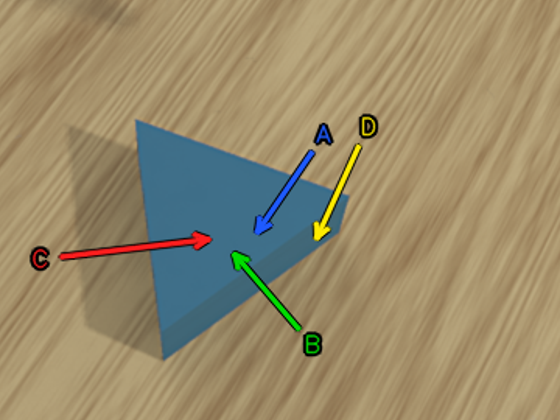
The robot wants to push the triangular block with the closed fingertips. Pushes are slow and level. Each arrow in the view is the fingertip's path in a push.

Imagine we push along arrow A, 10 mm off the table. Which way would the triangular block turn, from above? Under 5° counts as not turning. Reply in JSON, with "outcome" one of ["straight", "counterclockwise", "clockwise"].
{"outcome": "clockwise"}
